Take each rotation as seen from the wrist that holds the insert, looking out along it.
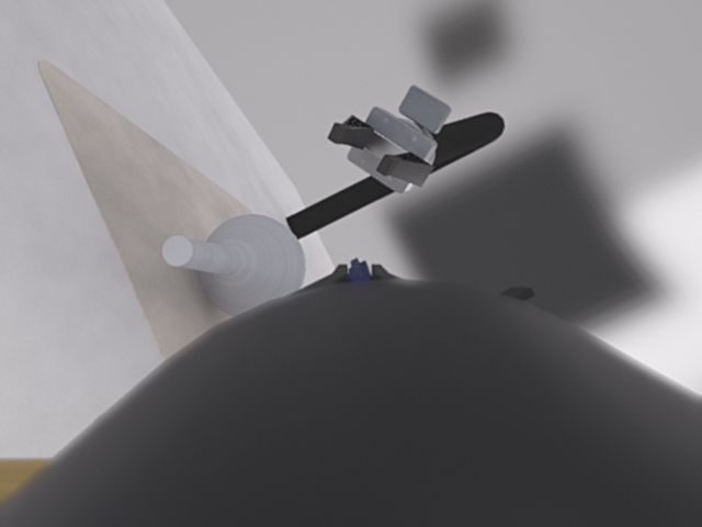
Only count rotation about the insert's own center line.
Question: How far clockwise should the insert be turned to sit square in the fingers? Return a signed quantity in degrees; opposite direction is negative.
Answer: 27
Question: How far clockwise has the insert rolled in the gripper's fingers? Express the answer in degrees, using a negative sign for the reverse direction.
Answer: -27
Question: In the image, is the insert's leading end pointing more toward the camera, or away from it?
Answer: Away
